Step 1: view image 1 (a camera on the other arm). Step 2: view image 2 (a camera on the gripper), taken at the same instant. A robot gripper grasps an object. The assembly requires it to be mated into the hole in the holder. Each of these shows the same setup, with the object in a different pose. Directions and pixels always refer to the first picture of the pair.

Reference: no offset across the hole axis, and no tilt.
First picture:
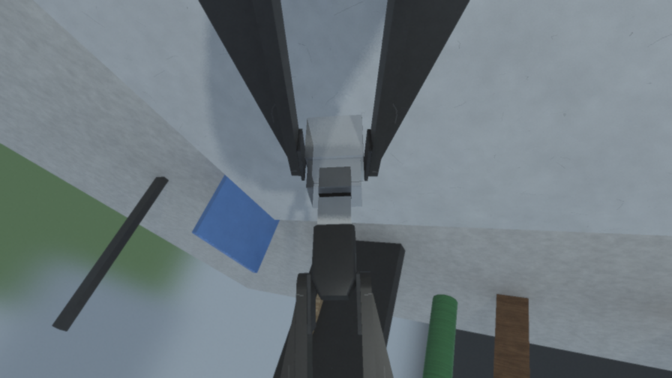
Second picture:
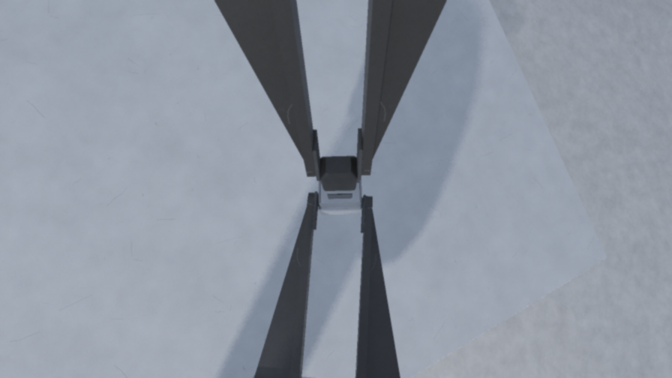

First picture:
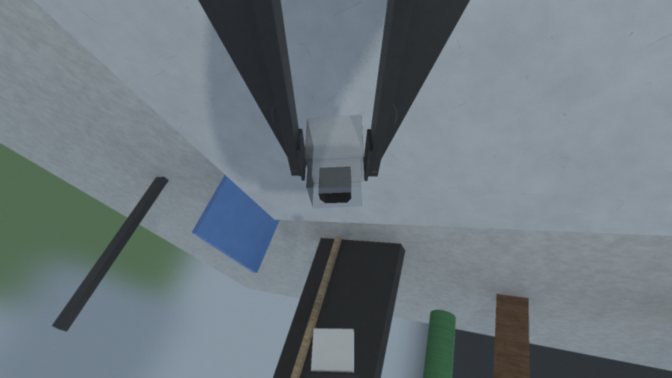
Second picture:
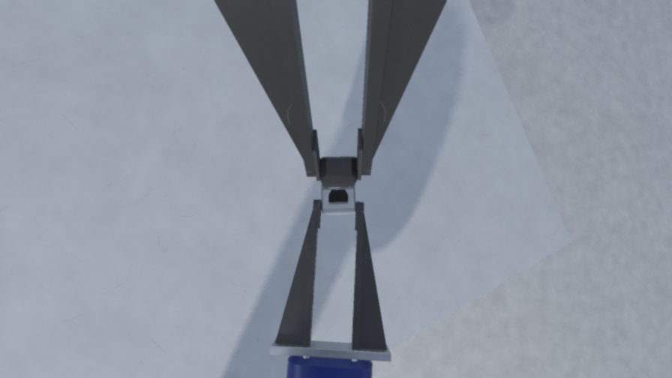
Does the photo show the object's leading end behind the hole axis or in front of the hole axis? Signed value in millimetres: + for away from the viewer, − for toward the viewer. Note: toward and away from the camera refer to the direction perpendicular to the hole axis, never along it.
1.8
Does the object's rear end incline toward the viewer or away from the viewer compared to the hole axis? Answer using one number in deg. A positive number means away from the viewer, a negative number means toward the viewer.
-3.1
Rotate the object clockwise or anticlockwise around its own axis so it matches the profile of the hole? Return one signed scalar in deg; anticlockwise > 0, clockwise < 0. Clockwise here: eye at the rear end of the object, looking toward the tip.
0.8

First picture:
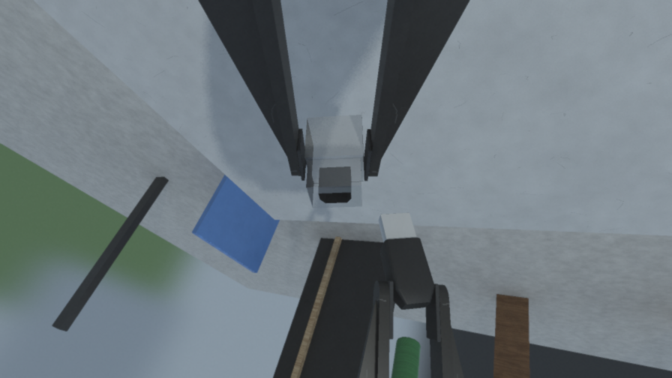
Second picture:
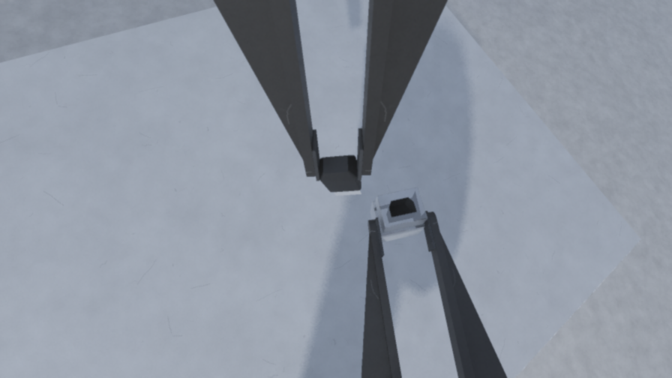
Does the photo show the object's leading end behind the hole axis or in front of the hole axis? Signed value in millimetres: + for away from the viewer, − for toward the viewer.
17.5
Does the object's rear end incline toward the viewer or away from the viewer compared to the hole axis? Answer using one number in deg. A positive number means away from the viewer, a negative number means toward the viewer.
-3.9
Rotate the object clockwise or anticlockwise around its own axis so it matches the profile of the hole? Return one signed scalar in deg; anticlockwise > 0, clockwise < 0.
11.3
